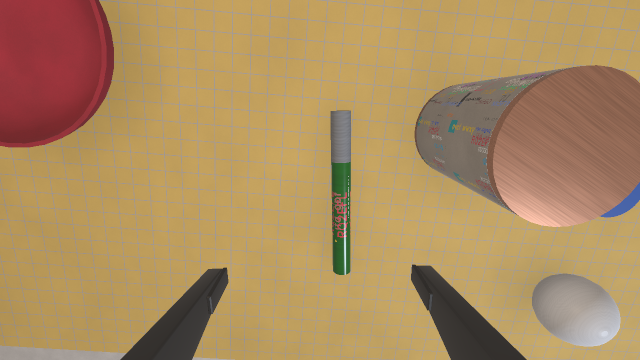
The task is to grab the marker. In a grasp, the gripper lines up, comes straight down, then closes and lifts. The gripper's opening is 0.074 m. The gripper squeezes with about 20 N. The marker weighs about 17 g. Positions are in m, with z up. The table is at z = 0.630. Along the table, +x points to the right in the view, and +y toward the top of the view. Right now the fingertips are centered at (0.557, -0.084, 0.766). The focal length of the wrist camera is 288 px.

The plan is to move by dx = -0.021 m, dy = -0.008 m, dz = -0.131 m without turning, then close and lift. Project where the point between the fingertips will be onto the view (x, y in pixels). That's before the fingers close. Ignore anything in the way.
(294, 195)

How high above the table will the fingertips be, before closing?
0.005 m

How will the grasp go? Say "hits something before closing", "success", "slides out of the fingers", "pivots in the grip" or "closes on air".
hits something before closing
